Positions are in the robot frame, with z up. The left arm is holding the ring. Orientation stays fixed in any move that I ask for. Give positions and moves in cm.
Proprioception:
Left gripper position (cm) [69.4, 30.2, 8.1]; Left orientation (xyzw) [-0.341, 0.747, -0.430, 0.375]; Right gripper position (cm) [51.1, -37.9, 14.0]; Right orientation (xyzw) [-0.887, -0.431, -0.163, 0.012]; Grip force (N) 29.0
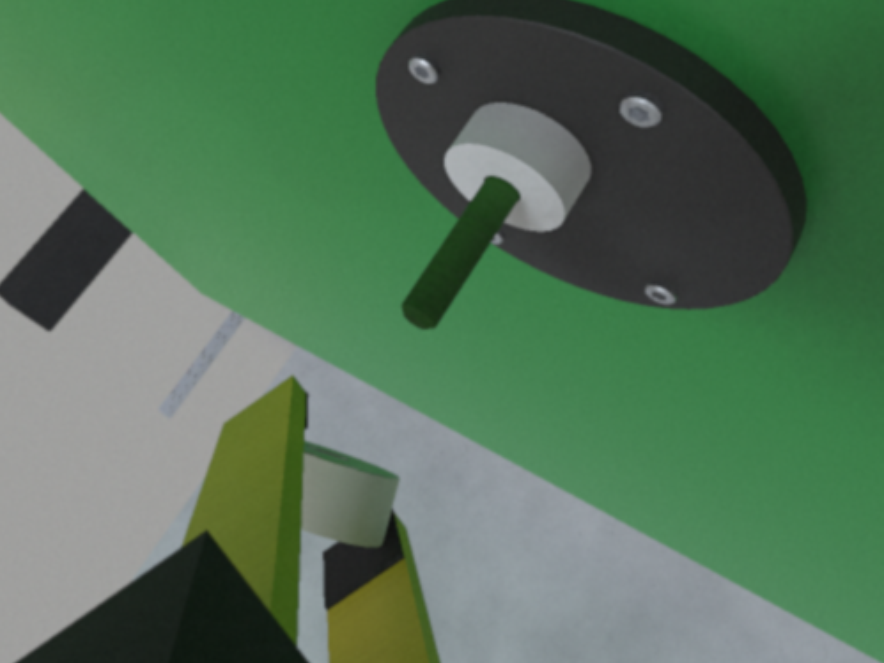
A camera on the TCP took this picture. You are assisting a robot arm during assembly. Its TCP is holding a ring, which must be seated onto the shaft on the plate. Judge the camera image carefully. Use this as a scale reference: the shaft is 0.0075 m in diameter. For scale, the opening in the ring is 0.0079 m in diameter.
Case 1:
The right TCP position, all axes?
[51.1, -37.9, 14.0]
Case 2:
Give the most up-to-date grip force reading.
29.0 N
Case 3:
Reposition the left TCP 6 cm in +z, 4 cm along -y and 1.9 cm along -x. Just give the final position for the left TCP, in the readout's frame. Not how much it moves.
[67.5, 26.2, 14.1]
